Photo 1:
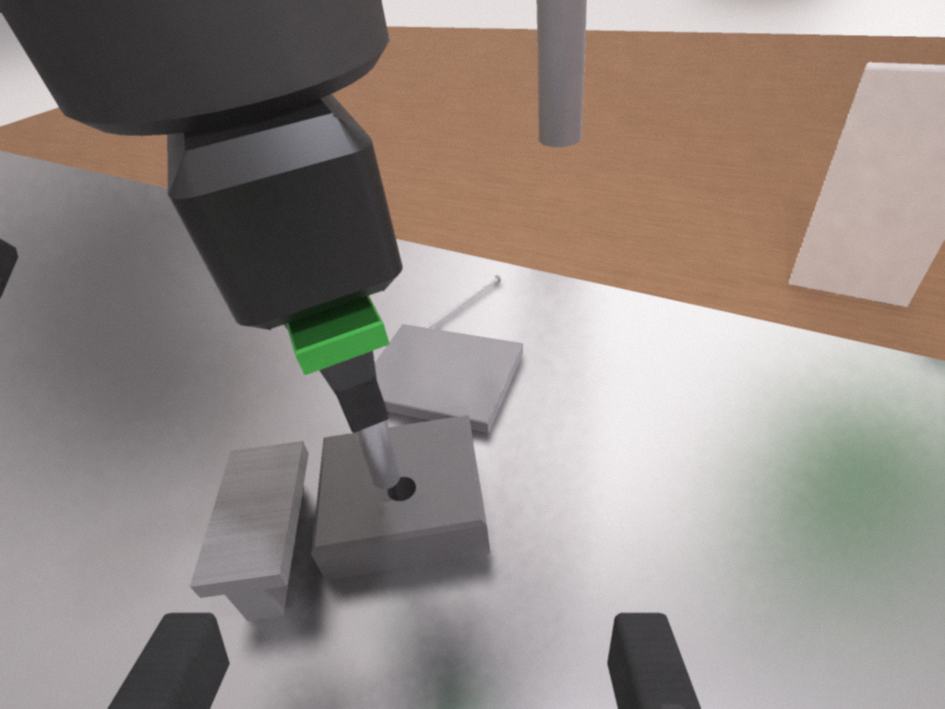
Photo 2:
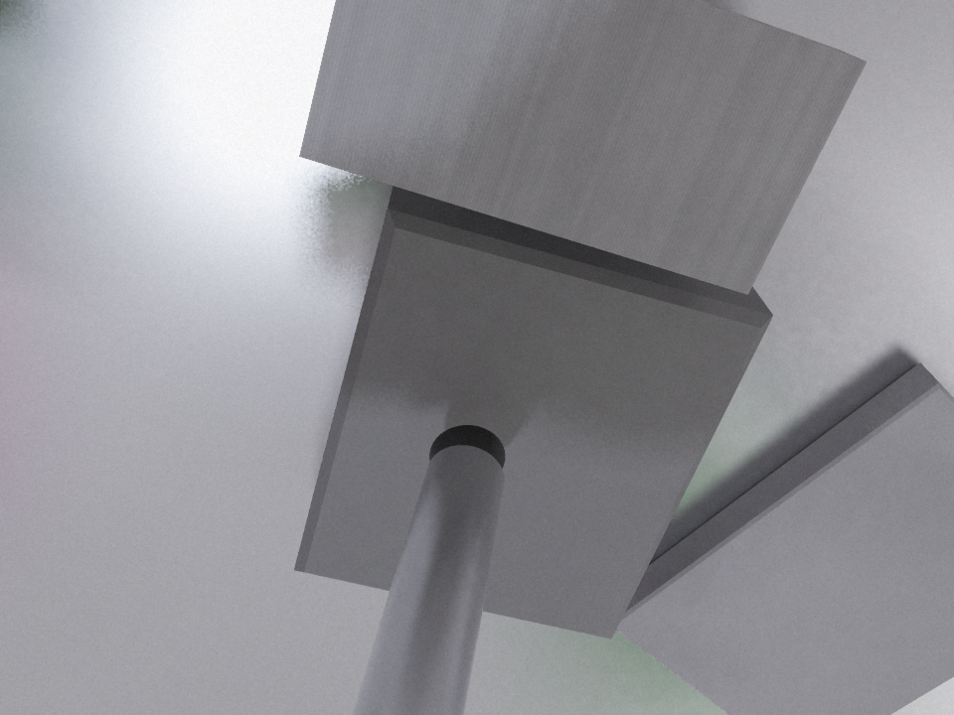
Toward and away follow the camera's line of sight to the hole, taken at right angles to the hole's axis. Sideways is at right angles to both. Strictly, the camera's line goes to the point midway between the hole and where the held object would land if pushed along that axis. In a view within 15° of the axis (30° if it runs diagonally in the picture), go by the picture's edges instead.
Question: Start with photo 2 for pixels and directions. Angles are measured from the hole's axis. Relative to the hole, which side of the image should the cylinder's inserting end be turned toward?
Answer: Left
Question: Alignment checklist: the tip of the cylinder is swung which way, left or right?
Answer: right
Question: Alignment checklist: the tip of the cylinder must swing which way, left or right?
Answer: left
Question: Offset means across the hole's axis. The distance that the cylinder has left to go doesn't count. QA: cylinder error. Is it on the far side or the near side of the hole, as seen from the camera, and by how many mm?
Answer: Near side, 4.3 mm
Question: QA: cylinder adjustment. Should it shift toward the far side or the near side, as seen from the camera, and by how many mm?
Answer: Far side, 4.3 mm
